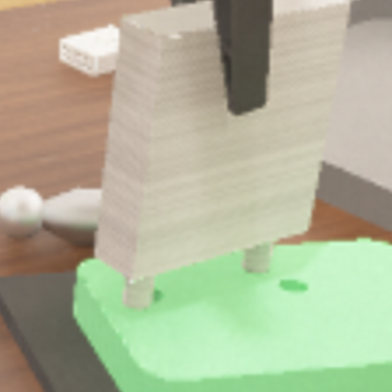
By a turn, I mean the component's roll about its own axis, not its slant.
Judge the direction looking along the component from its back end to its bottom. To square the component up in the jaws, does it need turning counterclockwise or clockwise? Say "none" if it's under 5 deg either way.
clockwise
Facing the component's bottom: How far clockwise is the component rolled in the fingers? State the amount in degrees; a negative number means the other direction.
18
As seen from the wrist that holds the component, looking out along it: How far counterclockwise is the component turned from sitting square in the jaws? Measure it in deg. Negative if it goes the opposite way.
18
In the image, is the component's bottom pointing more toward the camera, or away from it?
away
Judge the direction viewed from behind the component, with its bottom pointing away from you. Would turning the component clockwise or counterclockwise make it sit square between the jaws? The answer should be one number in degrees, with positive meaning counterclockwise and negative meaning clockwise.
-18
